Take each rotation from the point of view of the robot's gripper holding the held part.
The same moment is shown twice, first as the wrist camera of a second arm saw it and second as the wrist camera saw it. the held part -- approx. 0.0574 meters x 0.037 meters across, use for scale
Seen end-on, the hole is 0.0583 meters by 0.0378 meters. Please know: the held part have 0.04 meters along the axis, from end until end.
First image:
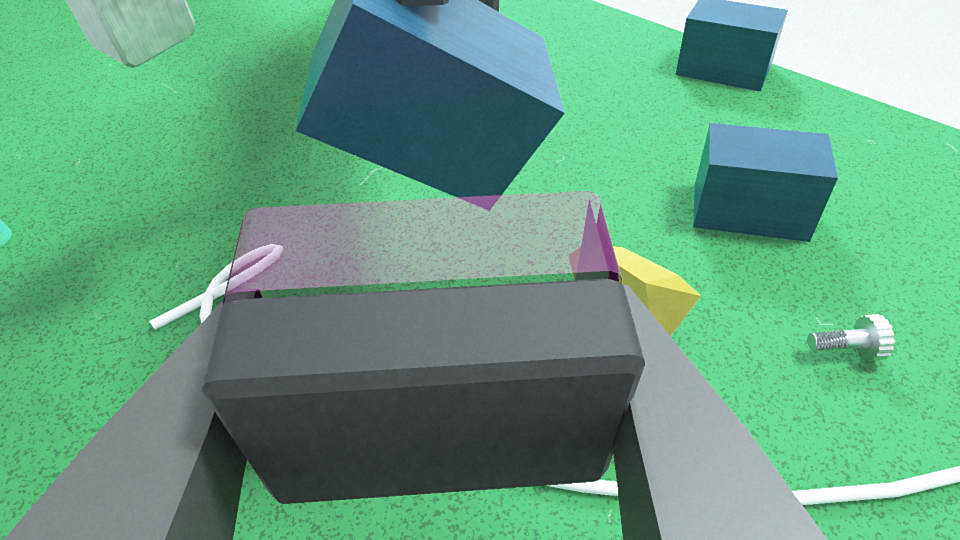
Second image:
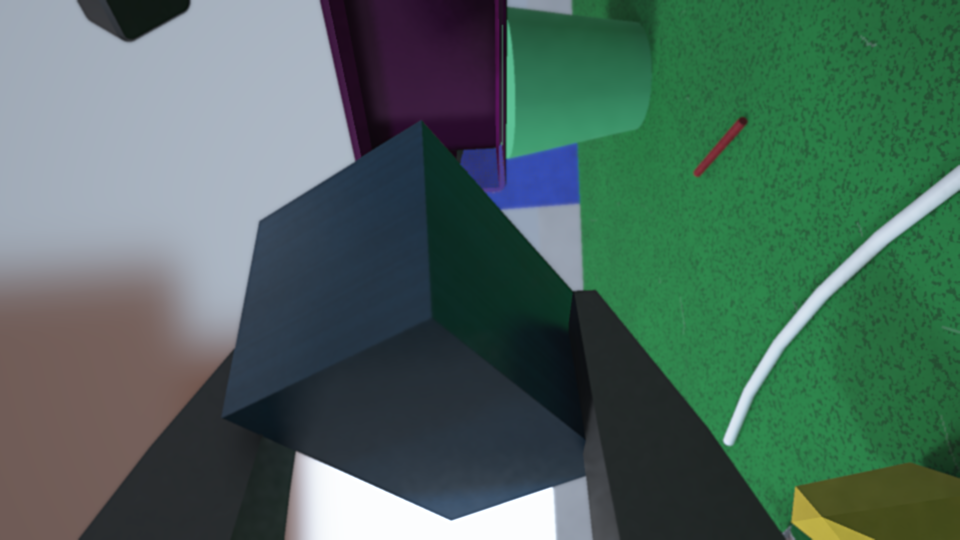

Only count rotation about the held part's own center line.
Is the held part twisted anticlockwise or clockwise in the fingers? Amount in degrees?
31° anticlockwise
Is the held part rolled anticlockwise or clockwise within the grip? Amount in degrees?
31° anticlockwise
